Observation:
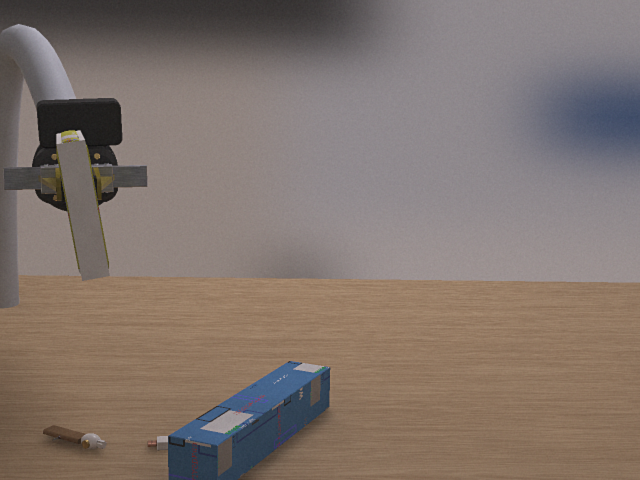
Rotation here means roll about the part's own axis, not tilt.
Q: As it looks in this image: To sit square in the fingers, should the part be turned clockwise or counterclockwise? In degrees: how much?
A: Clockwise, 8°
